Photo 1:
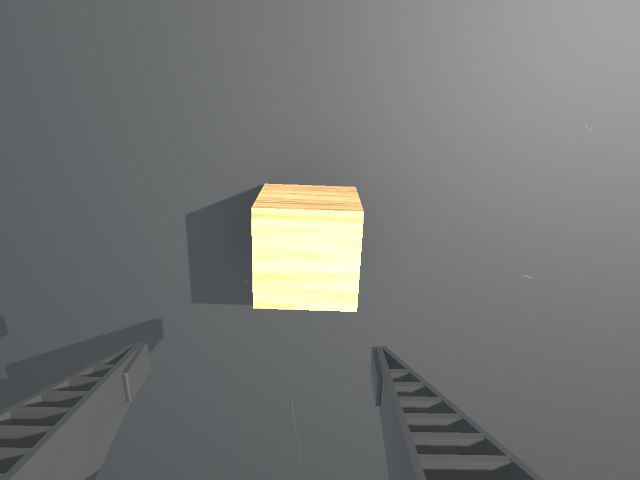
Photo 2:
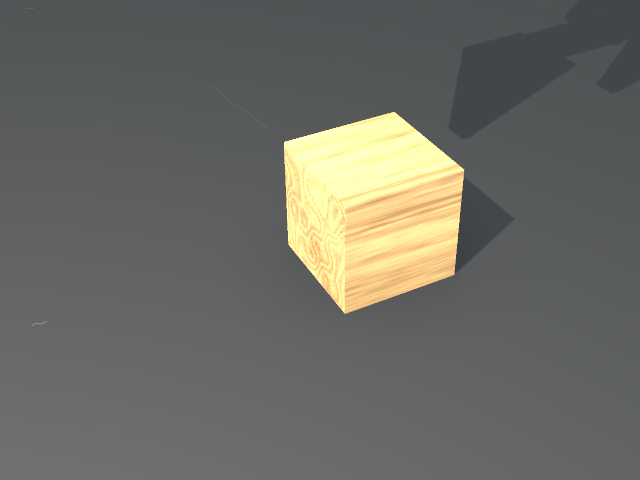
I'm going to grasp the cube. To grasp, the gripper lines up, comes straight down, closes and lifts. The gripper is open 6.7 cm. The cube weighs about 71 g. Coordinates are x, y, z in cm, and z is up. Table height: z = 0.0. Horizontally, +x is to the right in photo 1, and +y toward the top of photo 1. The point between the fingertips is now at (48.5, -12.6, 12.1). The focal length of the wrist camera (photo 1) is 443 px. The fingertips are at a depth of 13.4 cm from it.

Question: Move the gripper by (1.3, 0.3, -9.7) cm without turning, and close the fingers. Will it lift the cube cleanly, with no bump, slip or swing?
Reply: Yes

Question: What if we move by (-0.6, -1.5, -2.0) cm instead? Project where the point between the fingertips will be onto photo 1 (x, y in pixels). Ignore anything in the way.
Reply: (251, 361)

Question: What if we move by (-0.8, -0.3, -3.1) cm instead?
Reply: (250, 315)

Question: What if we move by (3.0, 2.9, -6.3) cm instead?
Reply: (350, 209)

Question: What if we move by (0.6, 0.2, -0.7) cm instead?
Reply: (281, 339)
